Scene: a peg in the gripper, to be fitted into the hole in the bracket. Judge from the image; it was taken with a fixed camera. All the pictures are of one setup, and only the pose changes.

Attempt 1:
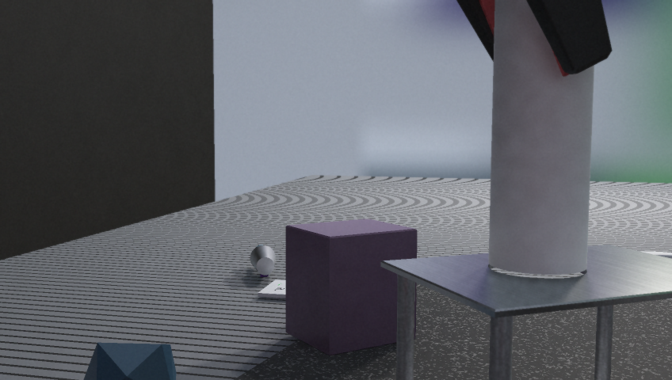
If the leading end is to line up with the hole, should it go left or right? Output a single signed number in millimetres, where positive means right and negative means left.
0
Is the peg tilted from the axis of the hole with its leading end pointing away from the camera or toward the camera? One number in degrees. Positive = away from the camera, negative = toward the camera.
0
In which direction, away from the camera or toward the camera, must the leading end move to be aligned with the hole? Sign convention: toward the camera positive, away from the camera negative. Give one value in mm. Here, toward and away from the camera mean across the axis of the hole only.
0
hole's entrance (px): [536, 268]
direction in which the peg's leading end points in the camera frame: [0.00, 1.00, 0.09]

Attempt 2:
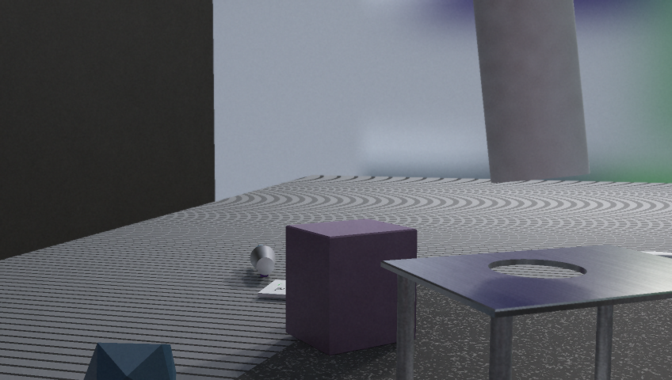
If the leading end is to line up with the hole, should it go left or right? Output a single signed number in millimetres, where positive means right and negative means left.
0
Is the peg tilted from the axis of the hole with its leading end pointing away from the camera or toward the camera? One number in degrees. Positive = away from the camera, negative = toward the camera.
-3
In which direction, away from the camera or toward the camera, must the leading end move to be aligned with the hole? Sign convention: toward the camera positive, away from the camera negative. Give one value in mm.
0
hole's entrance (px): [536, 268]
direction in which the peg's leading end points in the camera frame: [0.10, 0.99, 0.01]

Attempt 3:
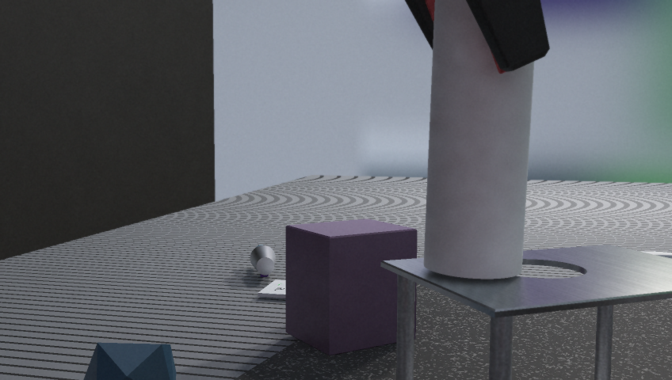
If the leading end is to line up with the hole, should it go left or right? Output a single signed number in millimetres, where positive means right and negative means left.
17
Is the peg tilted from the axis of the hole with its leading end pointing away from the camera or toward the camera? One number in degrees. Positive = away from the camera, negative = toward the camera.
1
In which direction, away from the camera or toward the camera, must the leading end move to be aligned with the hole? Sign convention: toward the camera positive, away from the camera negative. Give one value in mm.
-9
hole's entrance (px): [536, 268]
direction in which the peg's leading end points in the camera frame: [-0.03, 0.99, 0.12]

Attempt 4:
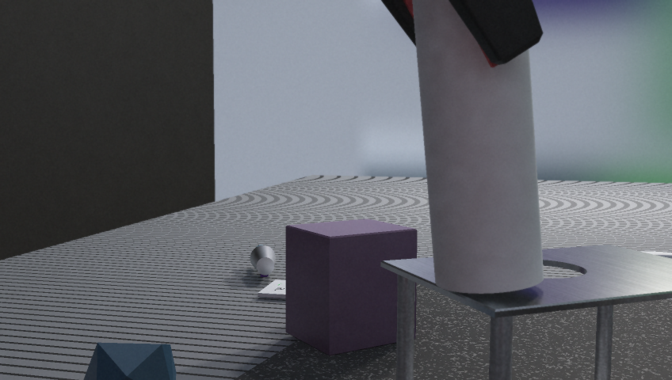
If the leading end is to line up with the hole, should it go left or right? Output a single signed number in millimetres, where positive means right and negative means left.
12
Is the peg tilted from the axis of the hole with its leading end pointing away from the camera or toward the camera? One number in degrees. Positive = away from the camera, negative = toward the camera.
2
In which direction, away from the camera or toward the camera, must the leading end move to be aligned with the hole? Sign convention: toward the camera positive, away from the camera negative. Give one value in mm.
-26
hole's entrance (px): [536, 268]
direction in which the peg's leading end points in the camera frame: [0.09, 0.99, 0.11]

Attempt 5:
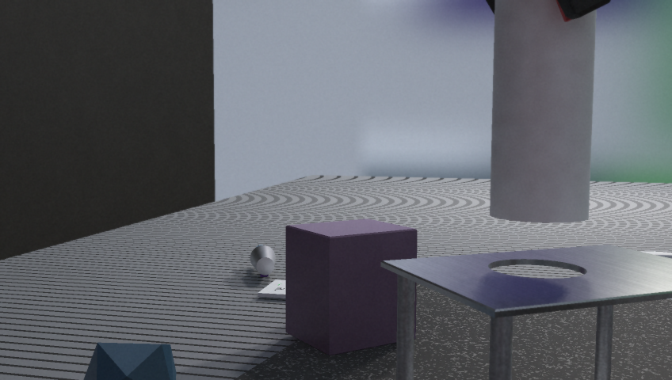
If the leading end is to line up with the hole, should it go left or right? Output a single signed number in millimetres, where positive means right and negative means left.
0
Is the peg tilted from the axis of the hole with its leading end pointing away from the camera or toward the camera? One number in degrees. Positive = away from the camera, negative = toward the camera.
0
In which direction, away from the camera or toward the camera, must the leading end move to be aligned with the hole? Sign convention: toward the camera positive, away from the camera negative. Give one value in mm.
0
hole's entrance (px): [536, 268]
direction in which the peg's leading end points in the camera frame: [0.00, 1.00, 0.09]

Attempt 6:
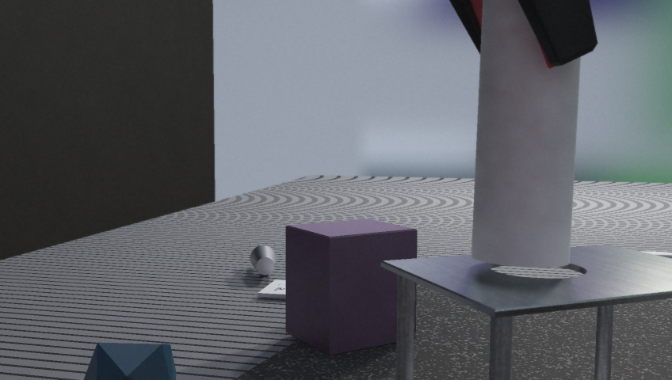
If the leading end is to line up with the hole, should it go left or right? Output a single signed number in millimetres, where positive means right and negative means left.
5
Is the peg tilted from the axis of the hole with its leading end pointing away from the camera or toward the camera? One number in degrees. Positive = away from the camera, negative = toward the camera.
-2
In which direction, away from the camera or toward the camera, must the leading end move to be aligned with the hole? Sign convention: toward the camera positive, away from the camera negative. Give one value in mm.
-2
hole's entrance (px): [536, 268]
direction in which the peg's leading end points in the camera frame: [-0.03, 1.00, 0.07]

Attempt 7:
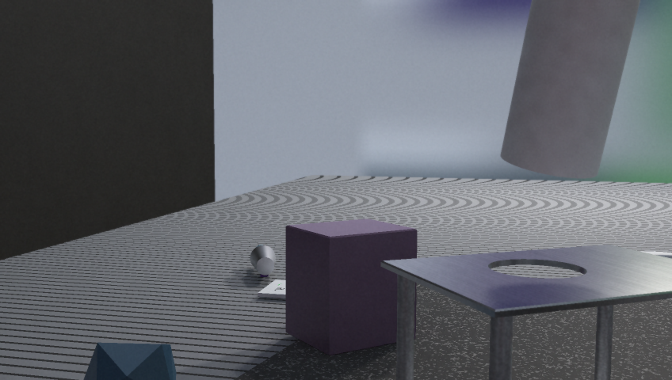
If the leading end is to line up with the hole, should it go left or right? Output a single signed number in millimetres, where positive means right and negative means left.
-2
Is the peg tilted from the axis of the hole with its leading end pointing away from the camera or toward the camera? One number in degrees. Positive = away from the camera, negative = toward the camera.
9
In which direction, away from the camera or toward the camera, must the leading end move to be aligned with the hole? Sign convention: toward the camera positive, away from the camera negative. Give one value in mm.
1
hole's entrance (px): [536, 268]
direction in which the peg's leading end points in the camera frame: [-0.13, 0.95, 0.29]

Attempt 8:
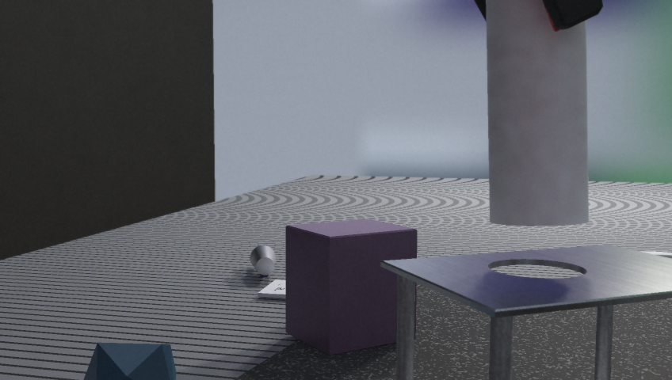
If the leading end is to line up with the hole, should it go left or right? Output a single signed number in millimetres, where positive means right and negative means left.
0
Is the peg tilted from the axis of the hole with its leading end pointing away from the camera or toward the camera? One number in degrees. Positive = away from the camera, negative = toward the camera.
-3
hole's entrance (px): [536, 268]
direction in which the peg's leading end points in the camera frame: [0.03, 1.00, 0.04]
